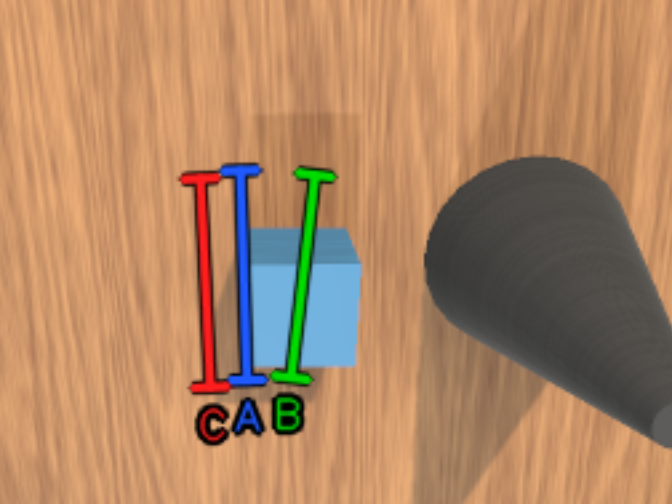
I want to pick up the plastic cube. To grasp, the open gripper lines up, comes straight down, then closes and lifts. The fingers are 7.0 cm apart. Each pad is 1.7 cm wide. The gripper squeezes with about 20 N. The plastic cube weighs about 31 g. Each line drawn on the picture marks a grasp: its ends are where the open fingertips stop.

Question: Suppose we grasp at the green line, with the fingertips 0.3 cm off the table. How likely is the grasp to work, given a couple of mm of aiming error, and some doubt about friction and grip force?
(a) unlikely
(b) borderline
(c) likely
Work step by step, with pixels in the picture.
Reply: Open fingertips: (291, 377) and (315, 175)
Way in: clear.
The fingers overlap it by 3.0 cm from their tips.
Width at the pads: 3.3 cm
Once gripped, the pads press on it head-on.
Weight: about 31 g
Center of mass: (297, 295), 0.3 cm horizontally from the middle of where it's gripped
The pads can hold that.
Answer: c
